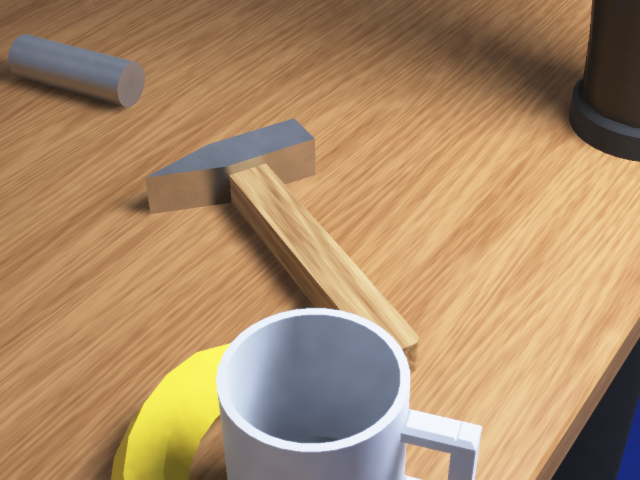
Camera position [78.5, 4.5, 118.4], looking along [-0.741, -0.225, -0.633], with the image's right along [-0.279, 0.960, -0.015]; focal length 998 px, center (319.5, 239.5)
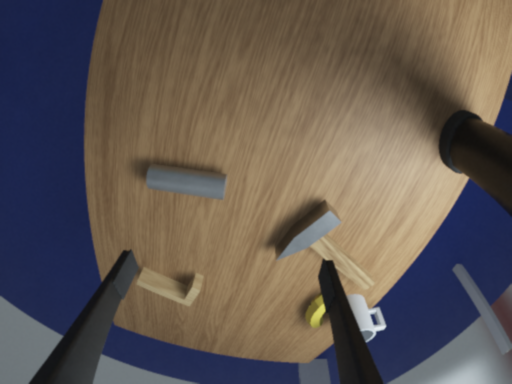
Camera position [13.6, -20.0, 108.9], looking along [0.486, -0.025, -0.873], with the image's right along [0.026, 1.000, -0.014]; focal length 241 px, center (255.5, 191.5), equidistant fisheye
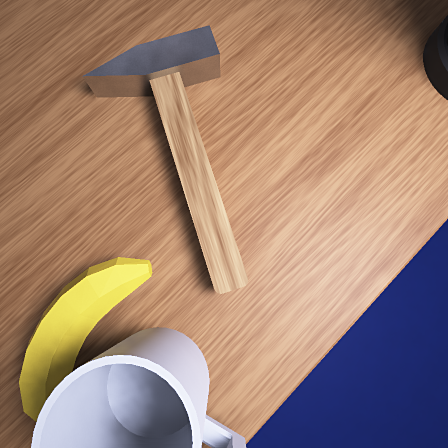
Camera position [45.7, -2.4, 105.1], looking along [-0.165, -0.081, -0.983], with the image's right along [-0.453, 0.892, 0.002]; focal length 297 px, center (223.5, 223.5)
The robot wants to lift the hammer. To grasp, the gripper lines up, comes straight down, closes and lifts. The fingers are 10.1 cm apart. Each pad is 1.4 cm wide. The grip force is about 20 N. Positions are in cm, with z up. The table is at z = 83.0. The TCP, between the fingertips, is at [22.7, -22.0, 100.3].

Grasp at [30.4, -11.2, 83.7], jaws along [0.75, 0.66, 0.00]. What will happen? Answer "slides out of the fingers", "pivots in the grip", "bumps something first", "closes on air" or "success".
success
